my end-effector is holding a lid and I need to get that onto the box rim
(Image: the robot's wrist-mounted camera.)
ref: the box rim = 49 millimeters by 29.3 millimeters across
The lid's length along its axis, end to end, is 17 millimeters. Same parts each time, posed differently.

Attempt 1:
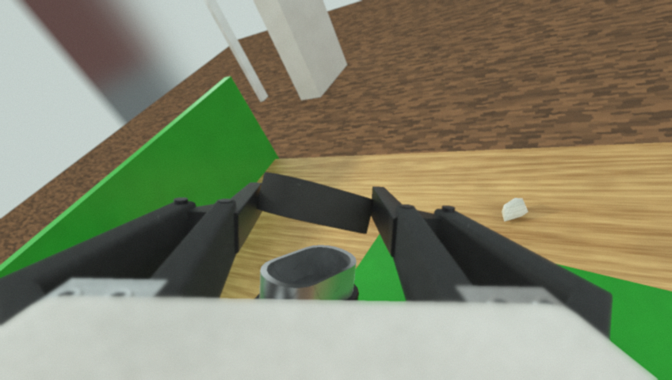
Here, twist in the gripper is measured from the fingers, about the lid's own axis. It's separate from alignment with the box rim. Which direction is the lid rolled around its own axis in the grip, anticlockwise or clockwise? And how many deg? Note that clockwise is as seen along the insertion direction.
33° anticlockwise
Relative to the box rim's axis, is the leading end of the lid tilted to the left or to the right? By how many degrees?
10° left
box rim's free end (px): [310, 263]
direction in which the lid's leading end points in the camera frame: [-0.23, 0.97, -0.06]

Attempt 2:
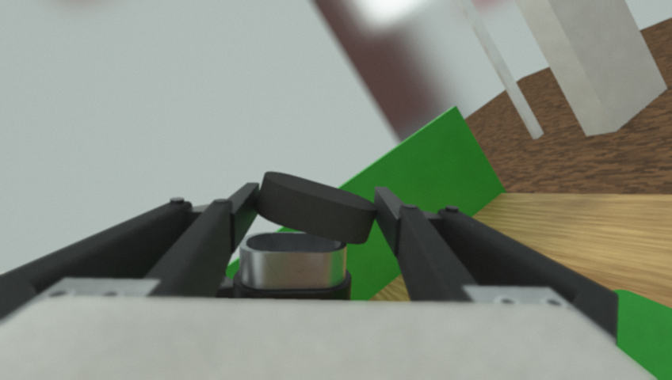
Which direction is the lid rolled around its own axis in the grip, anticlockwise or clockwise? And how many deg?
5° anticlockwise
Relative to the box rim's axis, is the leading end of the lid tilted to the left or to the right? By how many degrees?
16° left
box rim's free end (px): [293, 241]
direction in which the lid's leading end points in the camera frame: [-0.30, 0.94, 0.17]

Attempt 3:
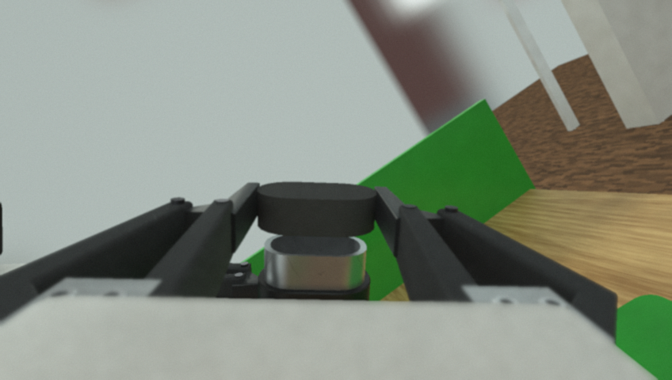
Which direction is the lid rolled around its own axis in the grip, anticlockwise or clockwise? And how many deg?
0°
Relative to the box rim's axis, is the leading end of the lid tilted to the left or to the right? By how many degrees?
0°
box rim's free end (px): [315, 244]
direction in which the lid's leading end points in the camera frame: [-0.04, 0.98, 0.22]

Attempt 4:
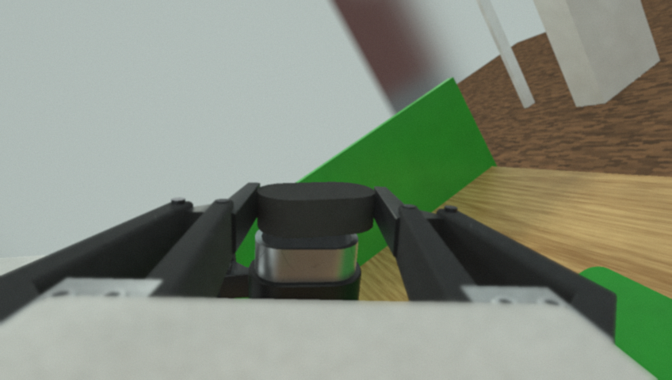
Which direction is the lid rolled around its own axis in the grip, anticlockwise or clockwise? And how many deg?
16° anticlockwise
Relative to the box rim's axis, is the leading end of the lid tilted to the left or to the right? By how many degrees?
1° right
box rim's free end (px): [307, 235]
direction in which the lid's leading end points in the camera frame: [-0.04, 0.98, 0.22]

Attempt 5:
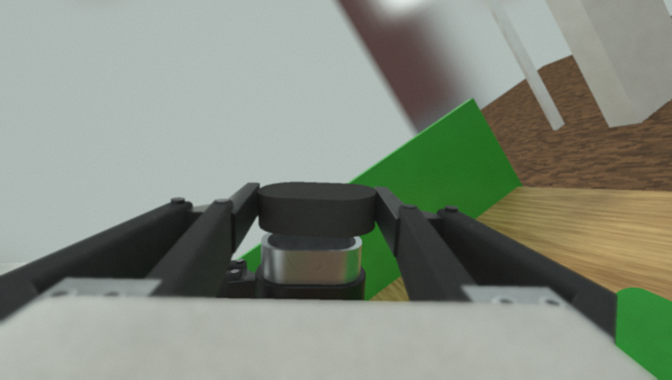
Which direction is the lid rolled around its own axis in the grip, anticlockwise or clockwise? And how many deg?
10° clockwise
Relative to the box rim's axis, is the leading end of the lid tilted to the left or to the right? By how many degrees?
2° right
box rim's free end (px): [311, 239]
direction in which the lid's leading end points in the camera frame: [0.00, 0.98, 0.22]

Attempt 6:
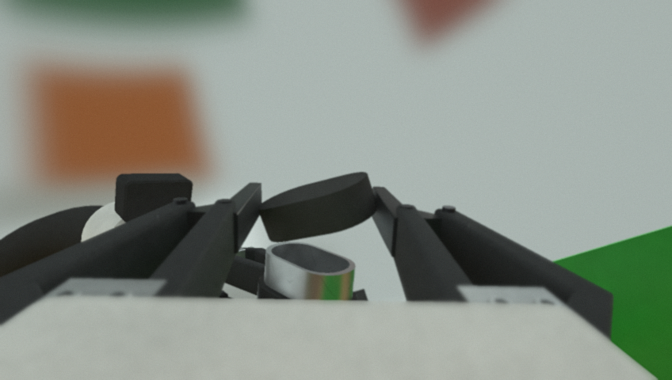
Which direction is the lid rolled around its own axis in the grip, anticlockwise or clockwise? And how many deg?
25° clockwise
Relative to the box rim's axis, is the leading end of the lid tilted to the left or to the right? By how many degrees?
24° right
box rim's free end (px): [309, 256]
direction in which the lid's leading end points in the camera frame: [0.31, 0.93, 0.19]

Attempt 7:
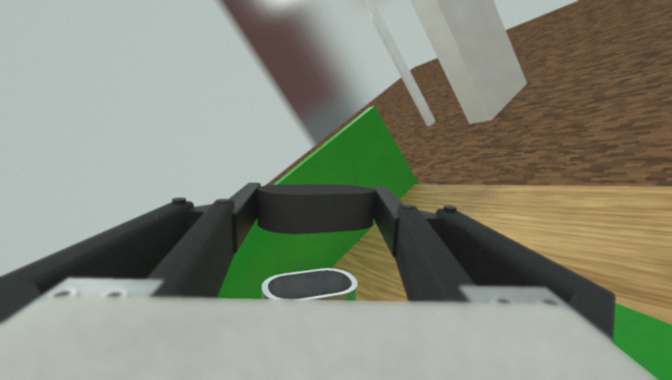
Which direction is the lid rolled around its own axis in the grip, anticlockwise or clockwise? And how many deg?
21° anticlockwise
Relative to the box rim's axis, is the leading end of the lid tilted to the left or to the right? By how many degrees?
0°
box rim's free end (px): [310, 283]
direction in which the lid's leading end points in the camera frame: [-0.04, 0.99, 0.13]

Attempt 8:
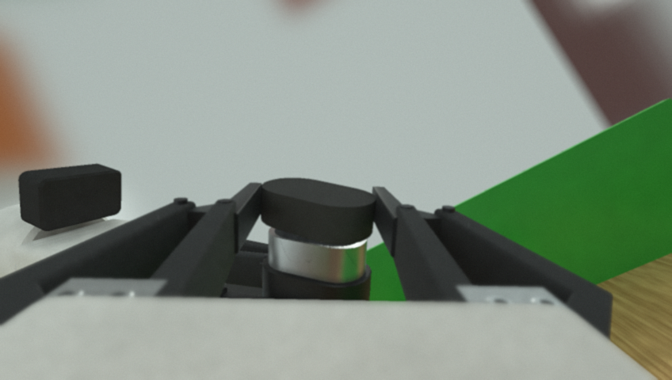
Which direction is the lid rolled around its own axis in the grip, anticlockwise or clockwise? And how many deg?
31° clockwise
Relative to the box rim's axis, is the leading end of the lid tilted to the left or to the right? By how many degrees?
2° left
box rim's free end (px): [317, 233]
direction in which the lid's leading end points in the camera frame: [-0.08, 0.96, 0.25]
